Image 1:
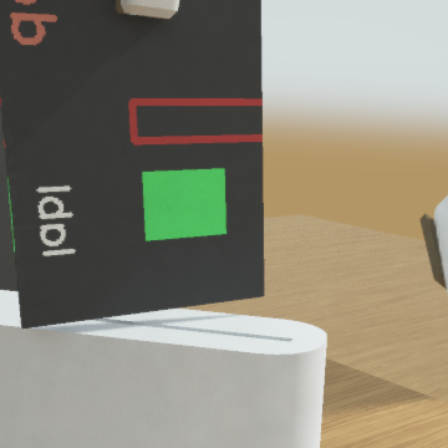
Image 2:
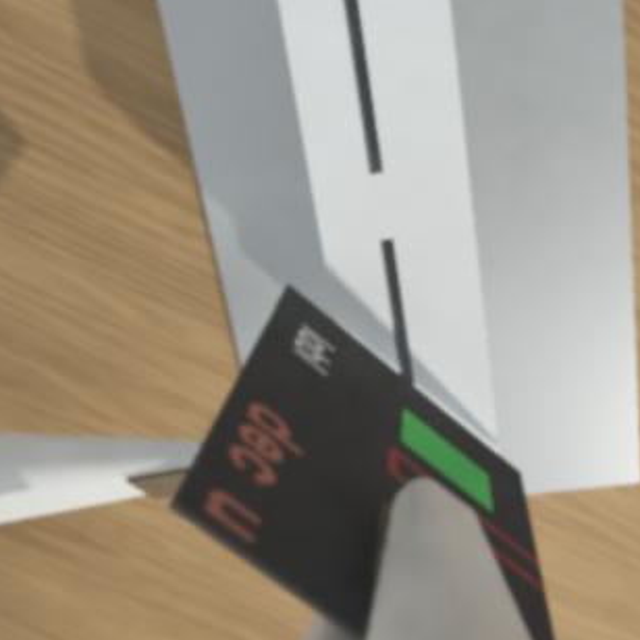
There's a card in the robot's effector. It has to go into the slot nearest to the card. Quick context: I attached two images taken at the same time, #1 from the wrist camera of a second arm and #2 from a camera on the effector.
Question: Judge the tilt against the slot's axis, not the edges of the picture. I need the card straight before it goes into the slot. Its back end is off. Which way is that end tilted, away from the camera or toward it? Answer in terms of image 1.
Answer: Away from the camera.
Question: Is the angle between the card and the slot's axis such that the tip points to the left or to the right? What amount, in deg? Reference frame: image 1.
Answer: 3° right
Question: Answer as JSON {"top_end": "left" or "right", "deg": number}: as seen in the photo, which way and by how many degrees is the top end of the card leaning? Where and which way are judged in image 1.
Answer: {"top_end": "left", "deg": 3}
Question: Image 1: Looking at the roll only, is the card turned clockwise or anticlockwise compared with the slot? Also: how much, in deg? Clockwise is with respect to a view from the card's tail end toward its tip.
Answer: 42° anticlockwise
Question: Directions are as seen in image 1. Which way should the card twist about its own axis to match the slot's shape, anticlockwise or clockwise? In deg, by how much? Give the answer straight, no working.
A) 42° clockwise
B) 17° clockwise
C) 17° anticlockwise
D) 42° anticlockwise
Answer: A
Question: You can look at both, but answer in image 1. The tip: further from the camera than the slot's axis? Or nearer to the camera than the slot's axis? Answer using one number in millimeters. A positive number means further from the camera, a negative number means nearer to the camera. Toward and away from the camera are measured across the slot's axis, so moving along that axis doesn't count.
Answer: 1
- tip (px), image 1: [152, 311]
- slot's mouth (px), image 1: [163, 326]
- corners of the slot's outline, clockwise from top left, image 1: [38, 314], [44, 311], [292, 338], [290, 341]
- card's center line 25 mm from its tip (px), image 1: [146, 192]
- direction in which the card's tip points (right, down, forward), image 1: [0.00, 0.96, 0.27]
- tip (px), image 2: [407, 382]
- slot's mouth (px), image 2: [408, 390]
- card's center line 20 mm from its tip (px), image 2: [405, 423]
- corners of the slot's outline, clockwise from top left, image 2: [379, 240], [393, 238], [434, 520], [422, 522]
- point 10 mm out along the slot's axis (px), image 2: [407, 412]
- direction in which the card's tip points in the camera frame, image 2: [0.01, -0.42, 0.91]
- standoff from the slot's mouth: 3 mm
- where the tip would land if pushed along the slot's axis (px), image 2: [407, 376]
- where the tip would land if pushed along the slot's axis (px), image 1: [152, 324]
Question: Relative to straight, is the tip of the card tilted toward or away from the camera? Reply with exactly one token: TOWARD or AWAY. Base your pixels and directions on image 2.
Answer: AWAY
